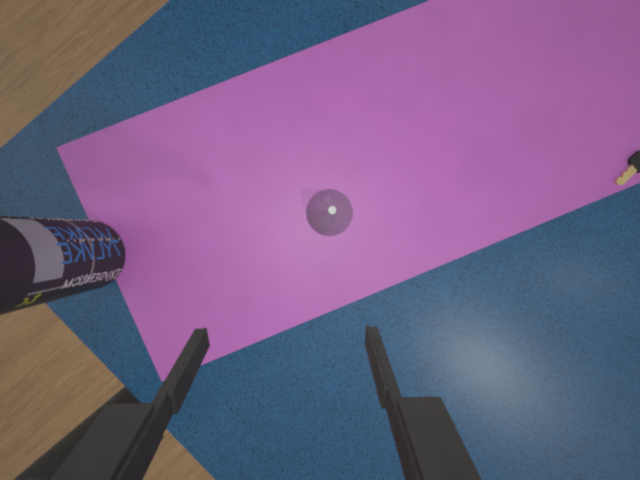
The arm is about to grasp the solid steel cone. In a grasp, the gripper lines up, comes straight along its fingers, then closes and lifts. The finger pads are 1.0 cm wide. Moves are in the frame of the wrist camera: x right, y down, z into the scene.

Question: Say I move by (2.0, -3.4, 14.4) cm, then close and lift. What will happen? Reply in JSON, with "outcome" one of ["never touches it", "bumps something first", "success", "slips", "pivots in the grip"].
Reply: {"outcome": "never touches it"}
